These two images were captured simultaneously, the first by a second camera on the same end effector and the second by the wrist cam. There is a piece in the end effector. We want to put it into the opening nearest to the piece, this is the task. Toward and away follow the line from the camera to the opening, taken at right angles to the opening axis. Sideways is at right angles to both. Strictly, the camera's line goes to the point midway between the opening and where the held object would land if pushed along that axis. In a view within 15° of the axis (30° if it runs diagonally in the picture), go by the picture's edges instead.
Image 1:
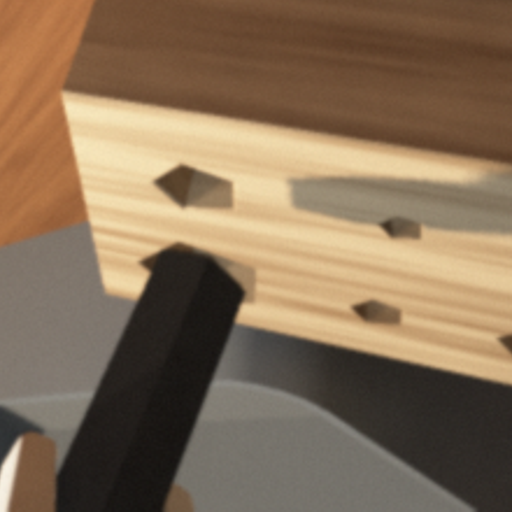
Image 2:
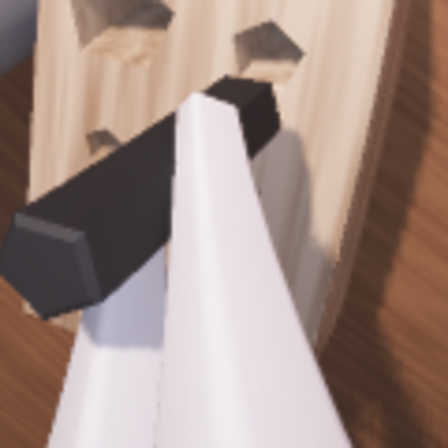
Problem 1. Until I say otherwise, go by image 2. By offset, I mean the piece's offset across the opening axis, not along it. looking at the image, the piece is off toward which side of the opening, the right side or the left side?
the right side
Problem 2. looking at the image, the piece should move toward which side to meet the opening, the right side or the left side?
the left side
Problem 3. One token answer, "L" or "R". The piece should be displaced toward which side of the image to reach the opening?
L
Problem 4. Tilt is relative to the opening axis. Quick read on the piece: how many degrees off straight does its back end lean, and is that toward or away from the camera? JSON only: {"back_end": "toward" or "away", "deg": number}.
{"back_end": "toward", "deg": 10}
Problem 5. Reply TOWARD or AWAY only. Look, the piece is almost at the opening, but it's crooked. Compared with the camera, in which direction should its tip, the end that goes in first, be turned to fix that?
TOWARD
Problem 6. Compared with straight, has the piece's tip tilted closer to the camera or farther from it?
Farther from the camera.
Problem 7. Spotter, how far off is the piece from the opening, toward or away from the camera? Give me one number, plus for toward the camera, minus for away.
-2 mm
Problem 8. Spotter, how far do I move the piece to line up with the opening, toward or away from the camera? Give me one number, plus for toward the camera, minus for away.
+2 mm
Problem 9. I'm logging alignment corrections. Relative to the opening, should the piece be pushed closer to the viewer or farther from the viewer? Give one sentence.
It should be pushed closer to the viewer.
